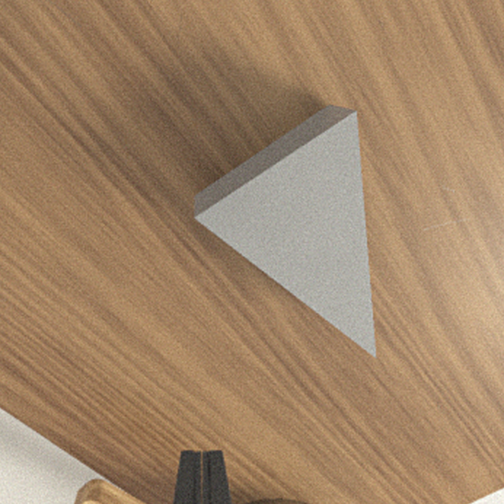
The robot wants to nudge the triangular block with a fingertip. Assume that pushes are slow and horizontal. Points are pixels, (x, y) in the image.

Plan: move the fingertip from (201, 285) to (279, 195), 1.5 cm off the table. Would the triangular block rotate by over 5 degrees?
Yes.
